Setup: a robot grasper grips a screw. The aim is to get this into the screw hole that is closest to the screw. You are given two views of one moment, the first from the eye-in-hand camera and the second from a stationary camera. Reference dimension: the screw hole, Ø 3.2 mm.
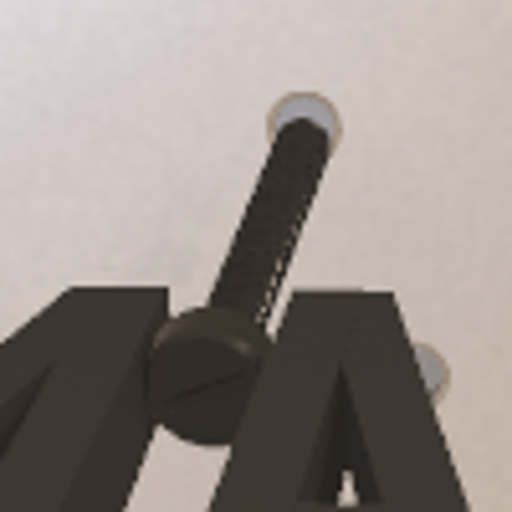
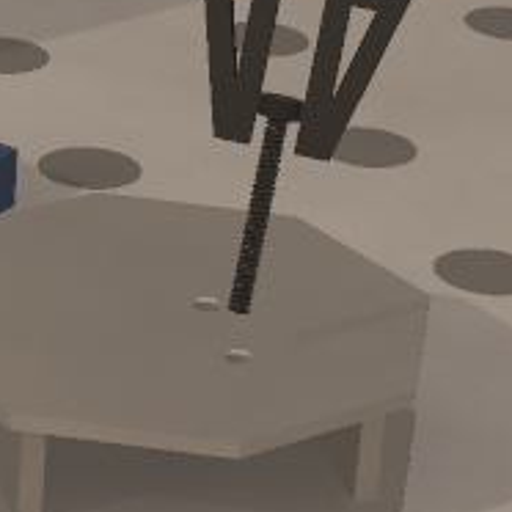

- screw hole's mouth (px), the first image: (303, 129)
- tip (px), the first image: (304, 142)
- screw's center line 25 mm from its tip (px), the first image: (216, 367)
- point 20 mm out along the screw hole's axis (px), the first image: (273, 183)
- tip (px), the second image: (238, 311)
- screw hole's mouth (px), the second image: (238, 356)
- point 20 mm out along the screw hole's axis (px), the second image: (251, 211)
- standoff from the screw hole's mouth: 6.3 mm
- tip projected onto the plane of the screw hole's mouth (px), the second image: (234, 356)
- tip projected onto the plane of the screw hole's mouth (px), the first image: (312, 127)
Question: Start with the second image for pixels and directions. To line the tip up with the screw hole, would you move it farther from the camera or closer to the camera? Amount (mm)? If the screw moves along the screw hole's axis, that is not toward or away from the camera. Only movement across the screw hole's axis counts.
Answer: 0.0 mm
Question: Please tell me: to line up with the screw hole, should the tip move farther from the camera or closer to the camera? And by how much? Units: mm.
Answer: 0.0 mm
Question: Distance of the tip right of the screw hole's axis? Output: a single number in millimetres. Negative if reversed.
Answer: -0.5
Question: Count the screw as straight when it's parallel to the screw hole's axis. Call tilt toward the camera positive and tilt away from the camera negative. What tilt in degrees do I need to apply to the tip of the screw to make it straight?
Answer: -15°
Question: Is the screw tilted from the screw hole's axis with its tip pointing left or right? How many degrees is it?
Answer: left, 6°
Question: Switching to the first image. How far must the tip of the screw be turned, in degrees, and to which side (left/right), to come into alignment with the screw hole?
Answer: 5 degrees, left
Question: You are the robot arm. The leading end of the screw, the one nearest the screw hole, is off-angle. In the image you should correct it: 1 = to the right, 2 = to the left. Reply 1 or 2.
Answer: 2
